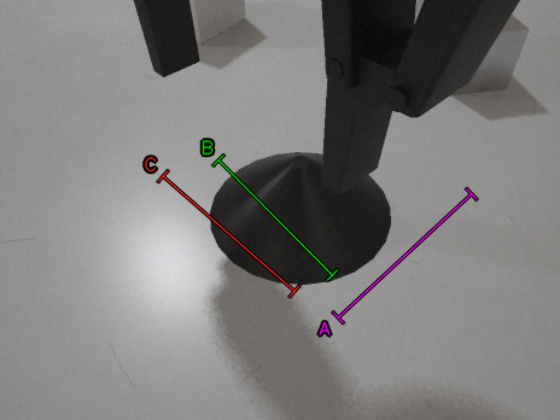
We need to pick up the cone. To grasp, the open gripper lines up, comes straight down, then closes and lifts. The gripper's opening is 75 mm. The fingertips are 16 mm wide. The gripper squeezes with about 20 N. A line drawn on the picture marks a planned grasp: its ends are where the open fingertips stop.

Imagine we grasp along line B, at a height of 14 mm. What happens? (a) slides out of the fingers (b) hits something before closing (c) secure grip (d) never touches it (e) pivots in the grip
a
